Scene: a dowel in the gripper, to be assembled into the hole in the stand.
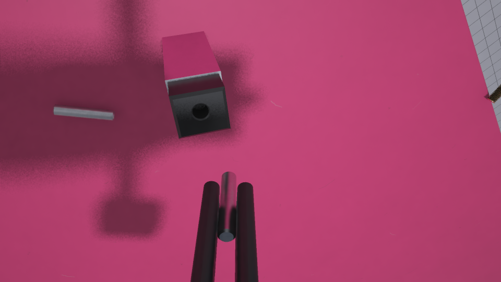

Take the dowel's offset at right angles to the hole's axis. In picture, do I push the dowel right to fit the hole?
No
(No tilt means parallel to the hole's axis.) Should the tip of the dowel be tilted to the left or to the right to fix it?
The tip should be tilted to the left.
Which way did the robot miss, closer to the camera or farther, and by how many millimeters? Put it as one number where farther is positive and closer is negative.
+29.1 mm
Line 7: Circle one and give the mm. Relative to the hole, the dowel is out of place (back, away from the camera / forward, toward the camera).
Back, away from the camera, 29.1 mm
